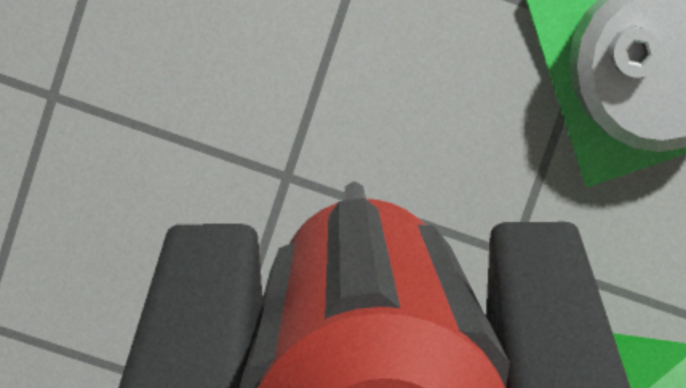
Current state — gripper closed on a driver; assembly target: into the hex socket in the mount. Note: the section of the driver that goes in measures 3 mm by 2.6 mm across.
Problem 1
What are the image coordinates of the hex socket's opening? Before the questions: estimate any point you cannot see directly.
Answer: (638, 52)
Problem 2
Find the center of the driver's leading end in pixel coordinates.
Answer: (354, 191)
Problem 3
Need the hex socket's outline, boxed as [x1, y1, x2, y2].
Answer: [627, 41, 648, 63]
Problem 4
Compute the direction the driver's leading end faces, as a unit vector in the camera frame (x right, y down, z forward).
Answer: [-0.10, -0.20, 0.98]
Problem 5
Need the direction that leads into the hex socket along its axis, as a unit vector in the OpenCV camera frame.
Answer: [-0.09, -0.24, 0.97]
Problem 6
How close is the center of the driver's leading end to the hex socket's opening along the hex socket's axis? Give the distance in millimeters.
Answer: Unclear when looking along the axis: about 0 to 8 mm. A look from the side would settle it.
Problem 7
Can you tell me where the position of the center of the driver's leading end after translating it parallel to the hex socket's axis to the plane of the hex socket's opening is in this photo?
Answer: (354, 189)
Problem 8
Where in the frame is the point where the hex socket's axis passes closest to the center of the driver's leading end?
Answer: (640, 53)
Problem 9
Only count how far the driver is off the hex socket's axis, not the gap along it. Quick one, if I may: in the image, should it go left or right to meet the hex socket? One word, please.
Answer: right
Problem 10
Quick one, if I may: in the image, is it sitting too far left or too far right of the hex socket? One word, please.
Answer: left
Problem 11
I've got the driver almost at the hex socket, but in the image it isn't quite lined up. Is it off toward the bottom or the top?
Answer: bottom
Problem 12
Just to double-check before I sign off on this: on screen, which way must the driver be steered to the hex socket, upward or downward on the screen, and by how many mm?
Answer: Upward, 19 mm
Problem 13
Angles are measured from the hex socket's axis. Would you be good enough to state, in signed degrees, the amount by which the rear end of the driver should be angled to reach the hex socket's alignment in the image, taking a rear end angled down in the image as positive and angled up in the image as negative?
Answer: +2°
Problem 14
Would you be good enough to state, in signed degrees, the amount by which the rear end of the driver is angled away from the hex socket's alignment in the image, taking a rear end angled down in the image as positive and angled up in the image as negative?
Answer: -2°
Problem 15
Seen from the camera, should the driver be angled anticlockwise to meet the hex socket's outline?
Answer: Yes
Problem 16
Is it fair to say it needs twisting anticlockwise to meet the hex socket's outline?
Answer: Yes
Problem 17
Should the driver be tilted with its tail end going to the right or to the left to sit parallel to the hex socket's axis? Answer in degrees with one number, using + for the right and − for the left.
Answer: 0
